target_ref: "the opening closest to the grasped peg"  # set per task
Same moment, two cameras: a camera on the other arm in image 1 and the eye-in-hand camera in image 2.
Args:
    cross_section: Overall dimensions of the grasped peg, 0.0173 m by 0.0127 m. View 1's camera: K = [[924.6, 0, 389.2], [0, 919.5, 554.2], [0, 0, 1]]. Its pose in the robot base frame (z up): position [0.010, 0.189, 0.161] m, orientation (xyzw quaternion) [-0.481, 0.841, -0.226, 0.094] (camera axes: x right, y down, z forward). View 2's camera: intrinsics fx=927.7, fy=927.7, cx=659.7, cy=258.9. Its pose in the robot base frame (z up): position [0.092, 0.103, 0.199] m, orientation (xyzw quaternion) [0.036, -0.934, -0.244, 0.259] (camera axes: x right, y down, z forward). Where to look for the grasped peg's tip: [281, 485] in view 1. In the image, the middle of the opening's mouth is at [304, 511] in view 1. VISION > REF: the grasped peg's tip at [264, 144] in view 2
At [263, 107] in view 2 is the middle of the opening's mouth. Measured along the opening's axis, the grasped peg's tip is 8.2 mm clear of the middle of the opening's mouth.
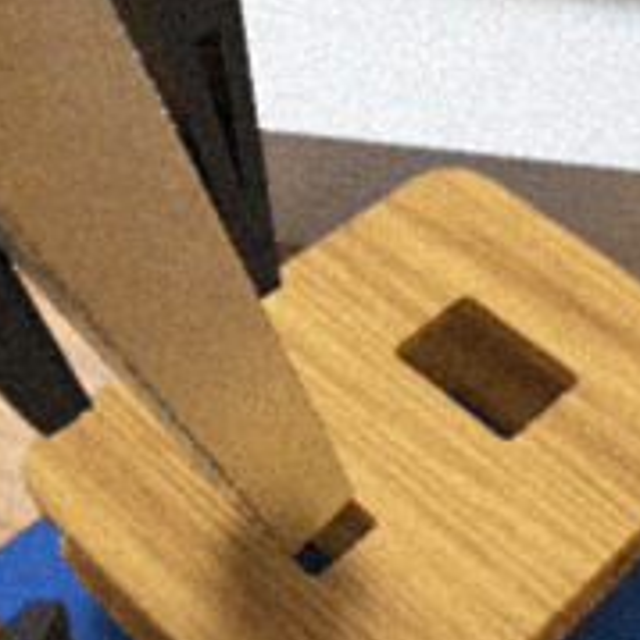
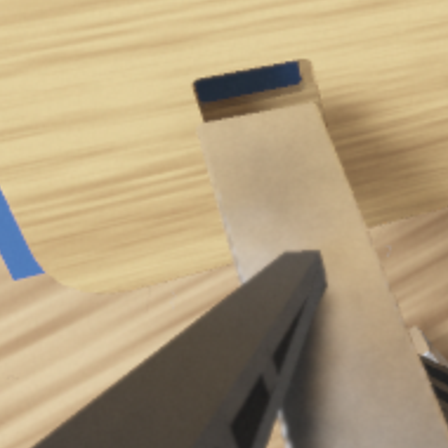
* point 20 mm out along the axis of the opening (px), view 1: [301, 430]
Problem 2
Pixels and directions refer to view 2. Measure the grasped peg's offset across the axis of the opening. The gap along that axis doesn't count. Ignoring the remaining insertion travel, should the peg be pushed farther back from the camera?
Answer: No.
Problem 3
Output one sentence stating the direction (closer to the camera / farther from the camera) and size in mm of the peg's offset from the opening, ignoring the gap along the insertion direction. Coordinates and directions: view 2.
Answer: The peg is 2.4 mm farther from the camera.
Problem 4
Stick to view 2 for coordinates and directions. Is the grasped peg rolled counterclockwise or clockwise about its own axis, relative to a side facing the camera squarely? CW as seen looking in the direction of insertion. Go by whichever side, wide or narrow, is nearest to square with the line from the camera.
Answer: clockwise
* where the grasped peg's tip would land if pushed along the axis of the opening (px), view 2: [257, 124]
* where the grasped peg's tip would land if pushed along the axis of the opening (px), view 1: [284, 515]
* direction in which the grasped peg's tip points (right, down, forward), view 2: [-0.45, -0.69, 0.57]
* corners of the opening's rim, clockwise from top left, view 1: [227, 500], [295, 448], [381, 523], [314, 580]
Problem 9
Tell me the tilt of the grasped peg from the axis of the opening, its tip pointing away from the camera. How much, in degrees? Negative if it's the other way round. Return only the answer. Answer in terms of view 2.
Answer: -16
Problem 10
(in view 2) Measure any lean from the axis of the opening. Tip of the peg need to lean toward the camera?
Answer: No
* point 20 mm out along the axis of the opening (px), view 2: [283, 156]
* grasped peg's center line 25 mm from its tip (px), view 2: [302, 255]
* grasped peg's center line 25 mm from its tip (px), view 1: [224, 404]
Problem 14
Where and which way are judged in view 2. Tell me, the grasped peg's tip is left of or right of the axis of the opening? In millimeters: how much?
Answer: 1.8 mm left
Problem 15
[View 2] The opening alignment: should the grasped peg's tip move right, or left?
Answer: right
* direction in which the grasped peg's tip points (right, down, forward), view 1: [0.14, 0.29, 0.95]
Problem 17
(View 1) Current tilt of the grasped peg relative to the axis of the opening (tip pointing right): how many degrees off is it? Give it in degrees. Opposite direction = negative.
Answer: 12
